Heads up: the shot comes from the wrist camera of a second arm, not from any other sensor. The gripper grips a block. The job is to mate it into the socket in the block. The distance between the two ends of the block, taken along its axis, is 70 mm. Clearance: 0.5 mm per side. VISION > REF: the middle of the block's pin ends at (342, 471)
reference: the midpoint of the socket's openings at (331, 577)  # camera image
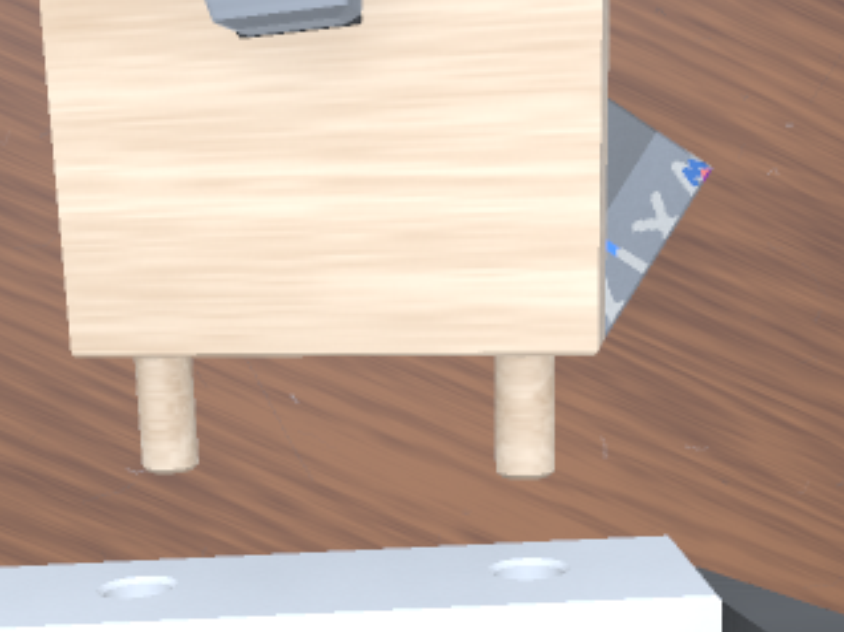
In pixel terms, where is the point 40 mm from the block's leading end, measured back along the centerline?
(329, 123)
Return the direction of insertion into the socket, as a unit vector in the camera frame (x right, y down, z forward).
[0.05, 0.97, 0.23]
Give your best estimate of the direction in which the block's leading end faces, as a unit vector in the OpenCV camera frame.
[0.03, 0.97, 0.25]
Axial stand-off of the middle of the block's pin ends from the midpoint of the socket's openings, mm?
9.5 mm
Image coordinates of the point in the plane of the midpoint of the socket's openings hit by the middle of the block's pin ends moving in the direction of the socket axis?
(347, 548)
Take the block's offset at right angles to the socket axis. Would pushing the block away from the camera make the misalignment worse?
Yes
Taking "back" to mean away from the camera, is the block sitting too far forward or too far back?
too far back
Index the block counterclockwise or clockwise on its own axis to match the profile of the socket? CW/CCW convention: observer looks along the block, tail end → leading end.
Counterclockwise
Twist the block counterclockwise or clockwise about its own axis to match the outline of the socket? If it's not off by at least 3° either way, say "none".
Counterclockwise
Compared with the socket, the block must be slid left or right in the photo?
Left
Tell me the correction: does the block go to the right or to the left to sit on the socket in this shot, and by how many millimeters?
To the left, 2.0 millimeters
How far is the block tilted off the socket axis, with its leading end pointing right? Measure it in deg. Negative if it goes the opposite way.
-1
